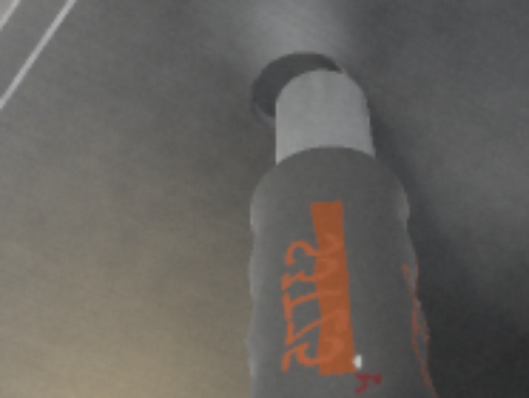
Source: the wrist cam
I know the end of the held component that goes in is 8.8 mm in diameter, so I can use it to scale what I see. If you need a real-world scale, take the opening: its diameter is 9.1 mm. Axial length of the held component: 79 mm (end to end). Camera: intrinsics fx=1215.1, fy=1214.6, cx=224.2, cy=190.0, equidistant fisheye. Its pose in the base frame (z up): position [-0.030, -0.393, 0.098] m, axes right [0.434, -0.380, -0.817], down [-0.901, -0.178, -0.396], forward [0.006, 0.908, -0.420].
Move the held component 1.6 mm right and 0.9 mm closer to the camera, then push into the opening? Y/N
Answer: No. That move goes the wrong way. Tilt the held component's back end 5° right and 7° farther from the camera, pivoting on its tip. Move the held component 1.6 mm left and 0.9 mm closer to the camera. Then guide it straight in.

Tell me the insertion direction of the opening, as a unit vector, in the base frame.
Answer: [0.53, 0.85, 0.00]

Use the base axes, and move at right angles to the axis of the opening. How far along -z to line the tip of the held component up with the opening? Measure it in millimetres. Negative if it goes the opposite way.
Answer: -1.7

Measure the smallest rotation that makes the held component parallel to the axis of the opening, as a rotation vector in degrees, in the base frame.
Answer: [8, -5, -1]

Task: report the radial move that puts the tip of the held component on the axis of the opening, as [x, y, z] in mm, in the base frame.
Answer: [-0.5, 0.3, 1.7]
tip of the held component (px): (321, 108)
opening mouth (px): (300, 96)
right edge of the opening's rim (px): (346, 84)
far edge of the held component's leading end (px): (330, 145)
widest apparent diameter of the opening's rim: 94 px
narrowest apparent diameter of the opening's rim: 76 px
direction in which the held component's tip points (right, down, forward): [0.03, -0.55, 0.83]
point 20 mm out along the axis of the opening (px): (334, 232)
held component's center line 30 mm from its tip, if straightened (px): (380, 334)
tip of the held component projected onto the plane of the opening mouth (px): (318, 99)
